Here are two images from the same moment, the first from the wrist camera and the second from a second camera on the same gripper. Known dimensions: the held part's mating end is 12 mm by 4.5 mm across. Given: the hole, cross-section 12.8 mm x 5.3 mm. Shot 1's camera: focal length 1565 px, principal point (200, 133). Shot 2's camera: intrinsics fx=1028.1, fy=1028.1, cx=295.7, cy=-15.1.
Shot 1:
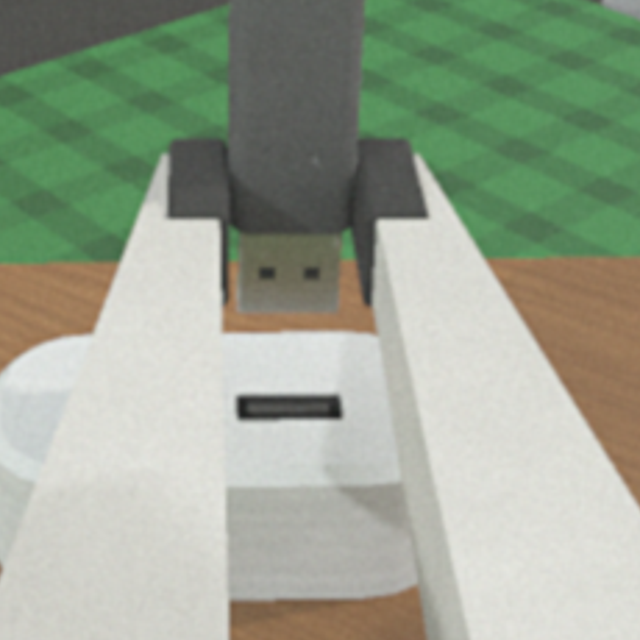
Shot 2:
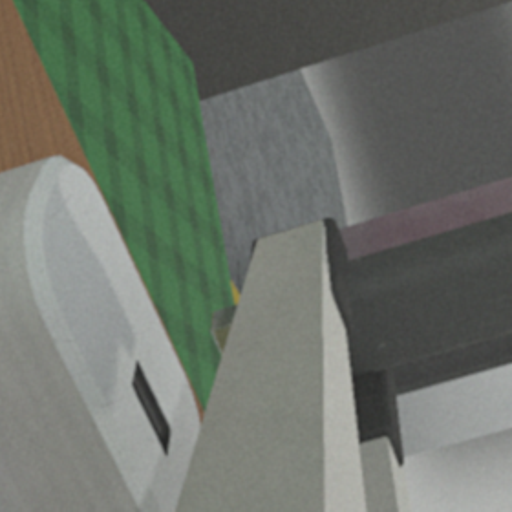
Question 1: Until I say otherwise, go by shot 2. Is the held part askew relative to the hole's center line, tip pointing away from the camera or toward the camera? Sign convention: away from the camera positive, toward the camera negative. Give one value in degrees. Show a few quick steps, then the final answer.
If it were straight, the held part would be seen about 75° from end-on
It's seen about 75° from end-on
Its back end leans 75 - 75 = 0°
Answer: 0

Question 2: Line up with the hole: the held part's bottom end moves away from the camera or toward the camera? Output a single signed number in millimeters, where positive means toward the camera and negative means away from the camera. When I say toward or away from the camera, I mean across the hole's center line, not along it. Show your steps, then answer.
Shot 2: tip at (226, 354), hole at (152, 408)
Shot 1: tip at (287, 304), hole at (288, 407)
Let g be the gap along the axis, d the offset away from shot 2's camera, and s the offset downward in shot 2
s ≈ -3.9 mm
In shot 2 it looks 11.4 mm out along the axis: 0.94 g + 0.34 d = 11.4
In shot 1 it looks -0.6 mm across the axis (right is positive): 0.53 d + 0.85 s = -0.6
Solving: g = 10.3 mm, d = 5.1 mm
Answer: 5.1

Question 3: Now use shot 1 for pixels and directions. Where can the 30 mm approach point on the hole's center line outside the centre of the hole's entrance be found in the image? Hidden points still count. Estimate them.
(295, 186)

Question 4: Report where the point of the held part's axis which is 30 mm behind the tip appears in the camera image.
(294, 77)

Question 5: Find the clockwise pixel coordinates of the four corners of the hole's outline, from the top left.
(234, 394), (340, 393), (344, 420), (236, 421)

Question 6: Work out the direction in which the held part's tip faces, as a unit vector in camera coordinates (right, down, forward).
[0.00, 0.89, 0.45]

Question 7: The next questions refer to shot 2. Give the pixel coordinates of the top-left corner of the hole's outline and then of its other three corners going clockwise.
(137, 357), (171, 429), (167, 458), (131, 385)

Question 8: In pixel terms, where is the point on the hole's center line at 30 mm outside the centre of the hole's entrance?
(363, 347)

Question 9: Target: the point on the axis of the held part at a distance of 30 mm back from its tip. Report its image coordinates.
(432, 294)

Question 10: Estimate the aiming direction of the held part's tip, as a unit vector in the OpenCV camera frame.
[-0.94, 0.31, 0.11]

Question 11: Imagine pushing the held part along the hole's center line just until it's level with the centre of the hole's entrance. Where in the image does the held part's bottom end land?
(158, 374)

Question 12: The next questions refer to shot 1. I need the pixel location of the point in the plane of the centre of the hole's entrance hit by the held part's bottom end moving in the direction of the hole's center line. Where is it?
(285, 374)
